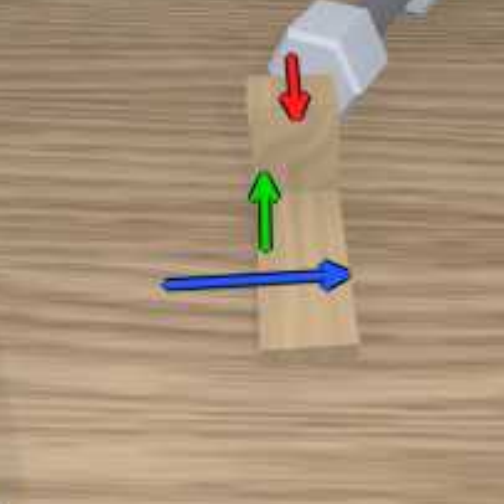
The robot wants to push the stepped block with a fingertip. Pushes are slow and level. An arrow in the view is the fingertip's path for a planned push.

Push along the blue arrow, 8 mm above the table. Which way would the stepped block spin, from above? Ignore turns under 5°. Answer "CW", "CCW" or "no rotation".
CCW
